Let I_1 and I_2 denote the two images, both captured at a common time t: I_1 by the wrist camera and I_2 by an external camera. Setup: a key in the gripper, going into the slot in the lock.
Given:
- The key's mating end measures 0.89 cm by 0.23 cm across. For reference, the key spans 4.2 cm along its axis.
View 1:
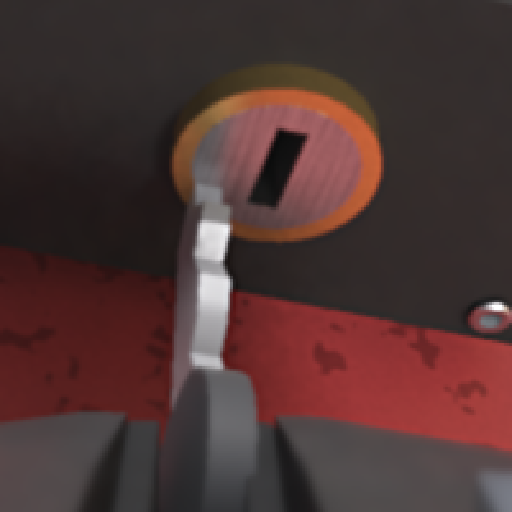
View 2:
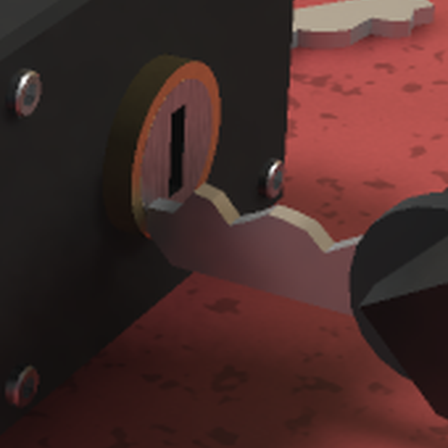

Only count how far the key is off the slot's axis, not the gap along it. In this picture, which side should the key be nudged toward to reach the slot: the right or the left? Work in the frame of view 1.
It should be nudged toward the right.
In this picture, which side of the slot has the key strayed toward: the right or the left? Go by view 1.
It has strayed toward the left.
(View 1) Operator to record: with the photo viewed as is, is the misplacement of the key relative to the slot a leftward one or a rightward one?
Leftward
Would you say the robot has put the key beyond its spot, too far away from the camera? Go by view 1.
Yes
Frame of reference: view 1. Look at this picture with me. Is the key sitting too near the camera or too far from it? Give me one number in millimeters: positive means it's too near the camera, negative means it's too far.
-3.0 mm
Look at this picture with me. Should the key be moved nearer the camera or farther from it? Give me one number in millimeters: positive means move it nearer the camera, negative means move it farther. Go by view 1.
+3.0 mm
